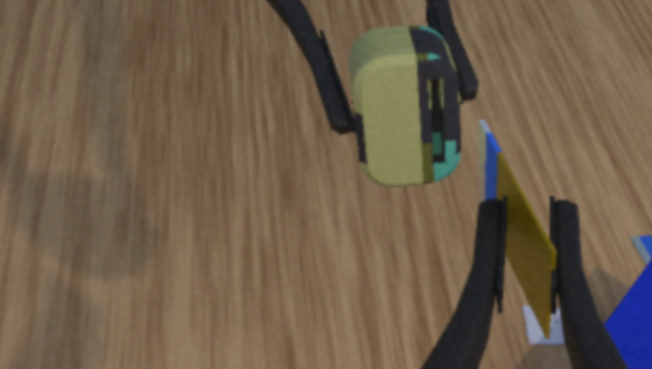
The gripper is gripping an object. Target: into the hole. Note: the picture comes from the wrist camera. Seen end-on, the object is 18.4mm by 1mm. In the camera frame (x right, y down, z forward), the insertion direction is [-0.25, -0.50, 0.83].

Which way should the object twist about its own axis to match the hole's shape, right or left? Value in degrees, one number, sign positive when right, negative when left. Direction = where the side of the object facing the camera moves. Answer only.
0.0
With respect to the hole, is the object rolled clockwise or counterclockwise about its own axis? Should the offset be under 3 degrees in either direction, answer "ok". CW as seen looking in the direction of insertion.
ok
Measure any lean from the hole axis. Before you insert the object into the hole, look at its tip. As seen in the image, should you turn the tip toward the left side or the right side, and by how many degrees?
The right side, 5.6 degrees
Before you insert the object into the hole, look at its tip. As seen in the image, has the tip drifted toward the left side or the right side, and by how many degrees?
The left side, 5.6 degrees
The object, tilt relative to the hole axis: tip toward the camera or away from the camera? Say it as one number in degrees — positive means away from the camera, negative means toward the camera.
-6.6
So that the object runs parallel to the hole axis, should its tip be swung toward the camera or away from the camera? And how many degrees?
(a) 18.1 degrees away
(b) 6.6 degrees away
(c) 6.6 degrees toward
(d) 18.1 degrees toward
b
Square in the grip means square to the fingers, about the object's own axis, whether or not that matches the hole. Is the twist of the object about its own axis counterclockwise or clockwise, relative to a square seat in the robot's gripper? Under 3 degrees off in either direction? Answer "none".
none
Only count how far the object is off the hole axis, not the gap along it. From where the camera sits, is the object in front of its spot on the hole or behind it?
in front
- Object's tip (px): (481, 162)
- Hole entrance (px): (437, 123)
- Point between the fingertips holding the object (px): (528, 208)
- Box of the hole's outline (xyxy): [429, 79, 444, 164]
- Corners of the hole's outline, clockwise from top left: (429, 80), (440, 79), (444, 163), (433, 164)
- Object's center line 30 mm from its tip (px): (537, 271)
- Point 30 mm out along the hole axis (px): (460, 204)
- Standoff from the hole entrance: 24 mm
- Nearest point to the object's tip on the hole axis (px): (454, 184)
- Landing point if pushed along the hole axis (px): (461, 102)
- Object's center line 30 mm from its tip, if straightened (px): (515, 262)
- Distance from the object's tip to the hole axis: 7 mm
